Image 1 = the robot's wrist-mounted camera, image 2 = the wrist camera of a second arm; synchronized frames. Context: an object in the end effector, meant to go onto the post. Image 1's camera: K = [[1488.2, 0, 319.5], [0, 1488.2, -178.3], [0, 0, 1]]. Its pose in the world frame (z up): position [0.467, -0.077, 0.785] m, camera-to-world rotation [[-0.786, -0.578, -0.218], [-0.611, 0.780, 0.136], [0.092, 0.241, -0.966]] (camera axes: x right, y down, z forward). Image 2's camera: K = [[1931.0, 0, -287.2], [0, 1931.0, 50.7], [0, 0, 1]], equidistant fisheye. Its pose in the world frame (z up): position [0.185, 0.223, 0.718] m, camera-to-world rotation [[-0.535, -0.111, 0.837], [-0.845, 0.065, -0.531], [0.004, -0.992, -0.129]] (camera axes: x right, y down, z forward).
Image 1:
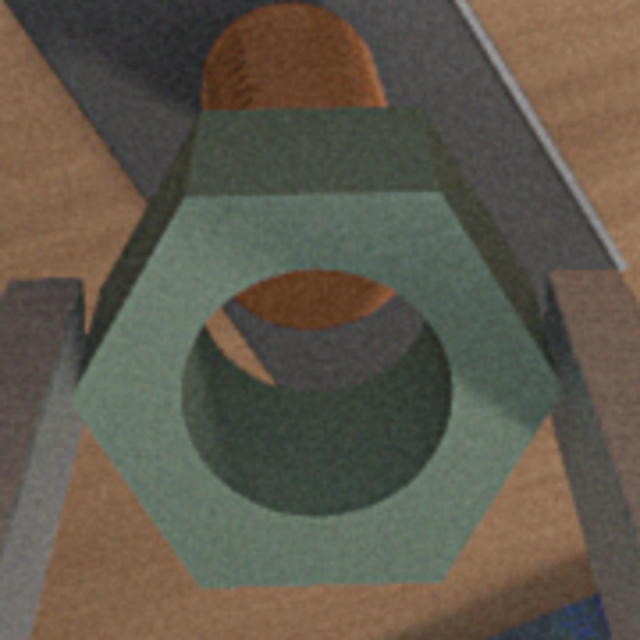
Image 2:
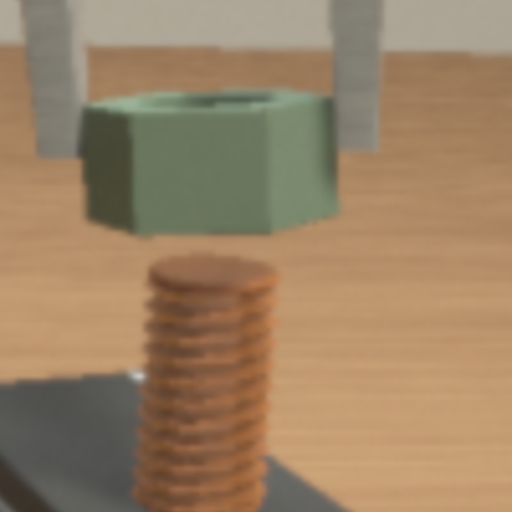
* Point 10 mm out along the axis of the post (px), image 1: [324, 289]
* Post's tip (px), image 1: [316, 239]
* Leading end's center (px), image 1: [315, 283]
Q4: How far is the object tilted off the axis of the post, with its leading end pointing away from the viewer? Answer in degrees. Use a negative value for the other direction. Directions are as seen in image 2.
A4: -4
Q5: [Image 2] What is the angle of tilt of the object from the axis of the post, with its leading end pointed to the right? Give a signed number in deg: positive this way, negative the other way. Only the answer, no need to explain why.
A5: 4
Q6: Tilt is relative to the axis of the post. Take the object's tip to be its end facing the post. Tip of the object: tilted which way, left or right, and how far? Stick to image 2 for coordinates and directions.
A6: 4° to the right
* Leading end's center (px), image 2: [211, 218]
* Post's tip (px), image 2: [213, 268]
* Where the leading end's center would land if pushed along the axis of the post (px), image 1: [308, 240]
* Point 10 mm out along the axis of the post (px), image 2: [216, 212]
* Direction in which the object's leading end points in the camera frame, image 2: [0.05, 1.00, 0.05]
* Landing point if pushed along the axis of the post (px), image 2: [208, 268]
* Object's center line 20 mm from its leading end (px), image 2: [207, 102]
